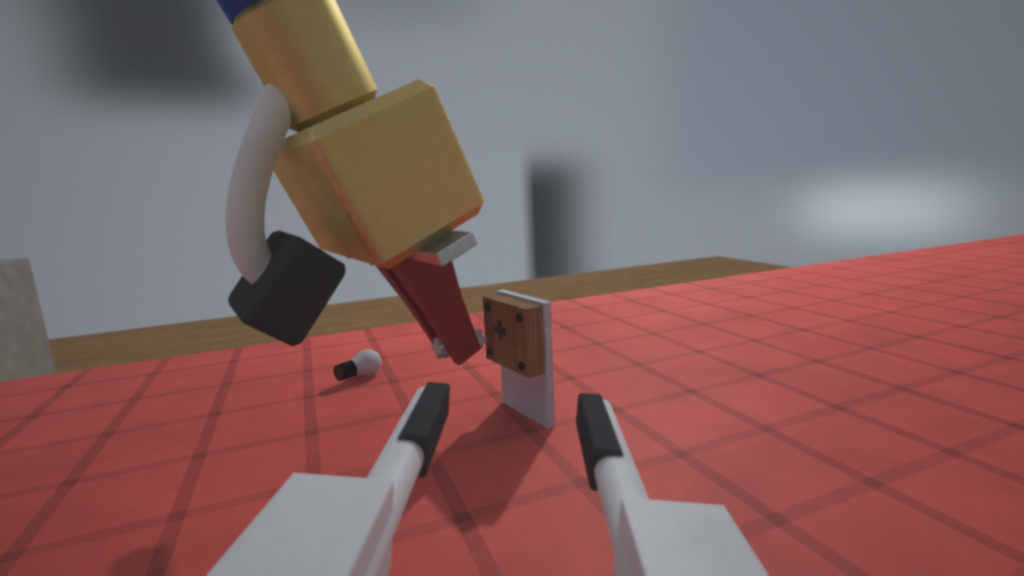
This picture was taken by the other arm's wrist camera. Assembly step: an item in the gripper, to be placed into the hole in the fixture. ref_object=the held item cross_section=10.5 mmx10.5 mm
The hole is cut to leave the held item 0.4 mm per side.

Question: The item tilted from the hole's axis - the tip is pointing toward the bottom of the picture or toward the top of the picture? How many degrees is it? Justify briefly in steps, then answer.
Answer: Tip at (481, 338)
20 mm back along its center line: (449, 345)
If it were straight, that would be at (449, 345)
The difference has a component of 0.2 px toward the top of the picture
At about 1.87 px/mm, that's 0.2 / 1.87 = 0.1 mm
Its tail end leans asin(0.1 / 20) = 0° that way
Answer: 0 deg
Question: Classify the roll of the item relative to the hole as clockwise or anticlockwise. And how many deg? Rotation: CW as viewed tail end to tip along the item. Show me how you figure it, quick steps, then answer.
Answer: Across its tip, its midline runs from (480, 329) to (481, 347)
Matched to the hole, that would run from (480, 329) to (481, 347)
So it's rolled about 0°
Answer: 0 deg
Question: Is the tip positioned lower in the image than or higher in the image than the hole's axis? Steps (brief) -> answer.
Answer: Tip at (481, 338), hole at (499, 330)
Gap along the axis ≈ 9.8 mm
Pushed straight in, it lands at (495, 334)
Its miss has a component of 3.4 px toward the bottom of the picture
Scale that way ≈ 1.78 px/mm
Offset = 3.4 / 1.78 = 1.9 mm
Answer: Lower
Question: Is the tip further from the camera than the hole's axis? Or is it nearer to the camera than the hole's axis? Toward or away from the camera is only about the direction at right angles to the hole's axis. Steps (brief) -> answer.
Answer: Tip at (481, 338), hole at (499, 330)
Gap along the axis ≈ 9.8 mm
Pushed straight in, it lands at (495, 334)
Its miss has a component of 4.6 px further from the camera
Scale that way ≈ 0.91 px/mm
Offset = 4.6 / 0.91 = 5.1 mm
Answer: Further
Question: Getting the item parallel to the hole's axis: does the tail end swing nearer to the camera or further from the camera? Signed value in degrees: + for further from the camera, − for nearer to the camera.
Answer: 1
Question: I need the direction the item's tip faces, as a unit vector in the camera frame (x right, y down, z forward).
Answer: [0.81, -0.15, 0.57]
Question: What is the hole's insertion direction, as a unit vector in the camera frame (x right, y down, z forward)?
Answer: [0.82, -0.15, 0.55]
